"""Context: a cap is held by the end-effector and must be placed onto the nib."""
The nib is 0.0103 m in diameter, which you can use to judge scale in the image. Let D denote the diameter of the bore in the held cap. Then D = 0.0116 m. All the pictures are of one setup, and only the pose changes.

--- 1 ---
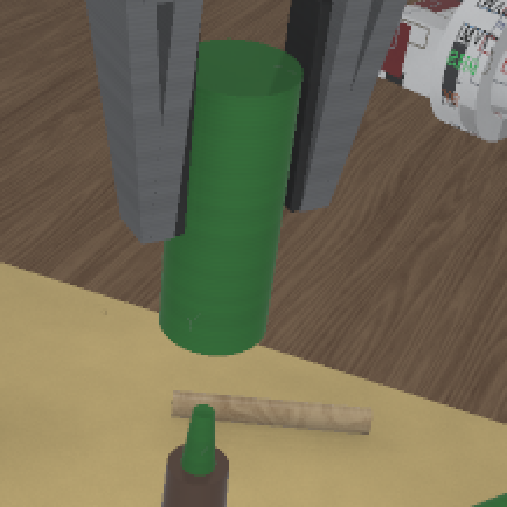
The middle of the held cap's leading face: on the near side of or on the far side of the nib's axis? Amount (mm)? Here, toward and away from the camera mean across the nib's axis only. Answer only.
0.0 mm

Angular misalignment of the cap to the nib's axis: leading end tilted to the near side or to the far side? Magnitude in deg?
0.0°

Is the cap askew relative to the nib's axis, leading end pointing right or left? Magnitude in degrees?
0.0°

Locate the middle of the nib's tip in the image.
(203, 410)

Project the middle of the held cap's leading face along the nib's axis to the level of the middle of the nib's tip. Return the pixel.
(203, 410)

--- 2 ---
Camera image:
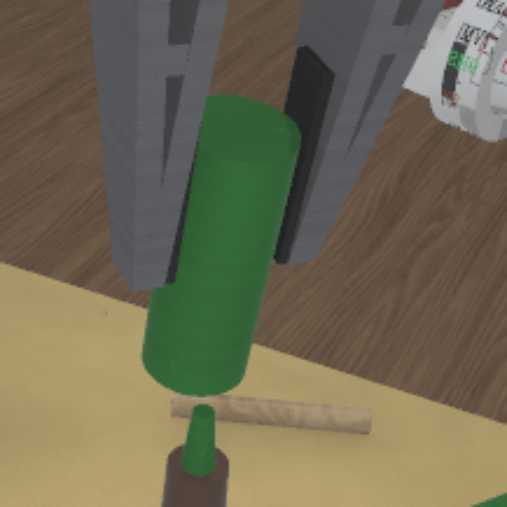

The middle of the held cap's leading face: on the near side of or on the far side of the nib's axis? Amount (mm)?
Near side, 1.2 mm

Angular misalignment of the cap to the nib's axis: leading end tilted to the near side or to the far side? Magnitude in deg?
Far side, 2.3°

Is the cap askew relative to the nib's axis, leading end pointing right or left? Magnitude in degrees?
Left, 4.6°

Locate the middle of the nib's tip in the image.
(203, 410)

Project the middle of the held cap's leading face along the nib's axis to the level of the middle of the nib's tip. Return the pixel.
(188, 415)

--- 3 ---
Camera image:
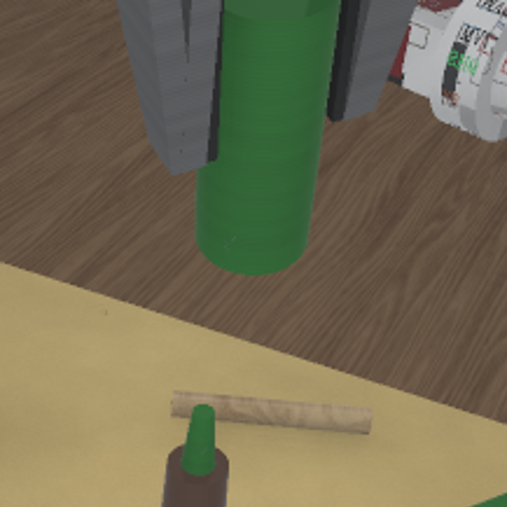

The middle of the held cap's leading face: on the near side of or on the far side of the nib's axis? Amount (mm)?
Far side, 1.7 mm

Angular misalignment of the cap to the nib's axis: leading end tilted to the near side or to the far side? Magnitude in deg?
Far side, 12.8°

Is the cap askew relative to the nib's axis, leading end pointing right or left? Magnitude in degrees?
Right, 2.1°

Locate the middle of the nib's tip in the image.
(203, 410)

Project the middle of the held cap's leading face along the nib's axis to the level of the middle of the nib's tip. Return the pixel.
(230, 405)

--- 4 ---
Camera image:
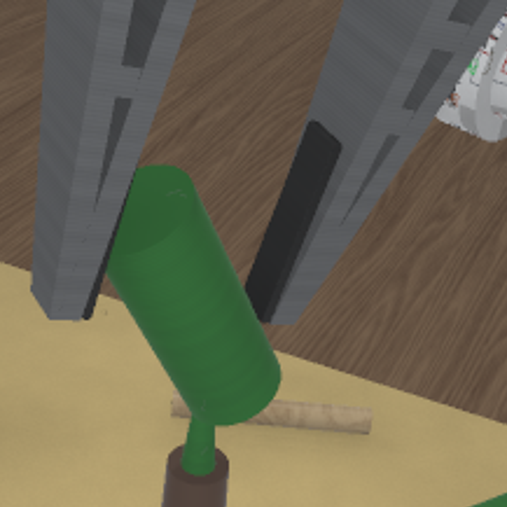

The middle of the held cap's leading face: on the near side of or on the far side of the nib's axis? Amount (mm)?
Far side, 2.2 mm

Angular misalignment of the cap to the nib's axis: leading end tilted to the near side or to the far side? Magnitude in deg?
Far side, 14.3°

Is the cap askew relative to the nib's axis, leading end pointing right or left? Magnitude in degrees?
Right, 23.8°

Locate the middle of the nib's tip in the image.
(203, 410)

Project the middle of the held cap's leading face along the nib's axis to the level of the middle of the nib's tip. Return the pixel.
(231, 404)

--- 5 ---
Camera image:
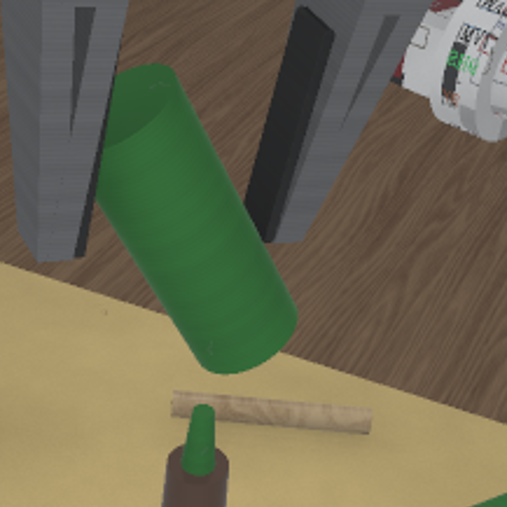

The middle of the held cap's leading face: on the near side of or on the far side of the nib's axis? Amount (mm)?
Near side, 5.2 mm

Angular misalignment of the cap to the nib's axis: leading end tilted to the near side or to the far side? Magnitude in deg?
Far side, 7.4°

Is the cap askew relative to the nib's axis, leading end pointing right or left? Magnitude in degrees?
Right, 29.4°

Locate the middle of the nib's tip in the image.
(203, 410)

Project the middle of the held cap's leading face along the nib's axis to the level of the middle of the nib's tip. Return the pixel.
(233, 439)

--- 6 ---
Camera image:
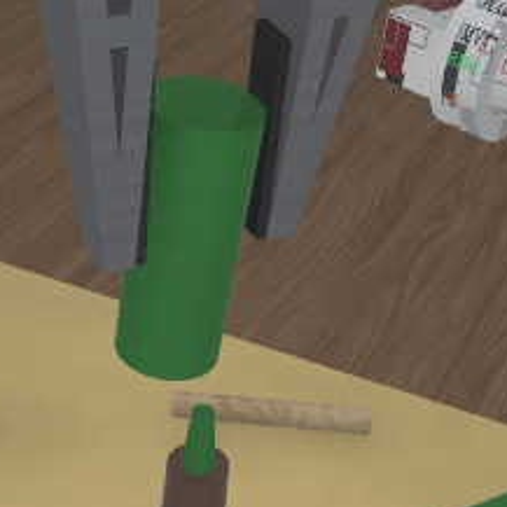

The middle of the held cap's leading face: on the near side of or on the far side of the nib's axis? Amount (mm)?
Far side, 0.3 mm

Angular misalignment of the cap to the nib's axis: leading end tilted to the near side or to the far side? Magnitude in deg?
Near side, 2.5°

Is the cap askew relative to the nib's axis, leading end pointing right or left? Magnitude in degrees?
Left, 4.1°

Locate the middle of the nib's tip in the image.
(203, 410)

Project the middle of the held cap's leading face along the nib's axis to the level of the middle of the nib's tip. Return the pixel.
(162, 406)

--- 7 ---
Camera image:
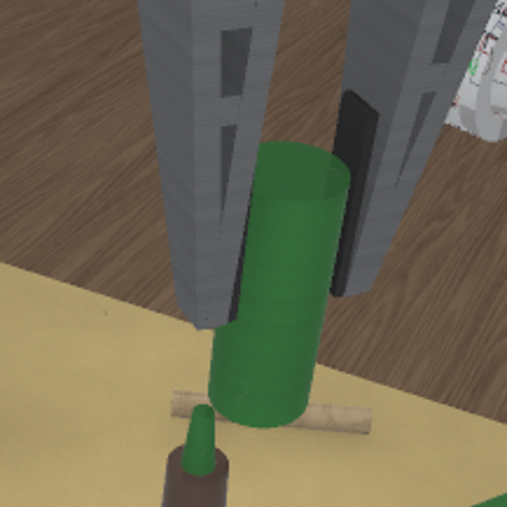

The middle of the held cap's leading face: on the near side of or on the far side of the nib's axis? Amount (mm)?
Far side, 1.3 mm

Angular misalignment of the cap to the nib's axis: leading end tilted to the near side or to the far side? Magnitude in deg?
0.0°

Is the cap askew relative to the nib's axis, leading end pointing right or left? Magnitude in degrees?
0.0°

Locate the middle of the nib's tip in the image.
(203, 410)

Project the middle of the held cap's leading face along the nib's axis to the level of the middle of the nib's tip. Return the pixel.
(255, 411)

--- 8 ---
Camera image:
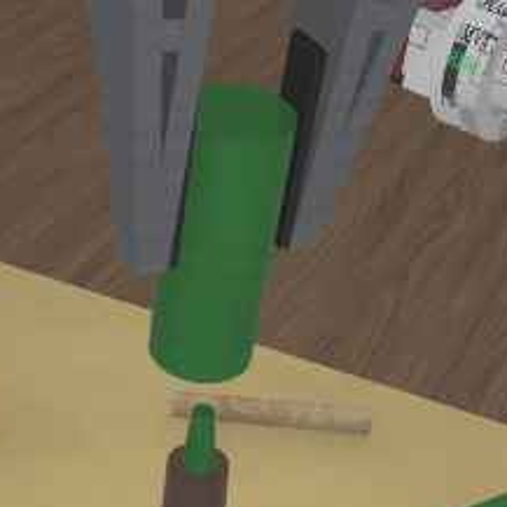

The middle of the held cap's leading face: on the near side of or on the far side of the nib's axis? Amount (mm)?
Far side, 1.4 mm

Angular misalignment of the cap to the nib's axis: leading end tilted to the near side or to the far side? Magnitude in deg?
Near side, 0.5°

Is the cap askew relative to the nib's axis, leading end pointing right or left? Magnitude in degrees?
Left, 2.6°

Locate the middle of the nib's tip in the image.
(203, 410)

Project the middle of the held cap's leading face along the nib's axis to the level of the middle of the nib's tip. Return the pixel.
(194, 403)
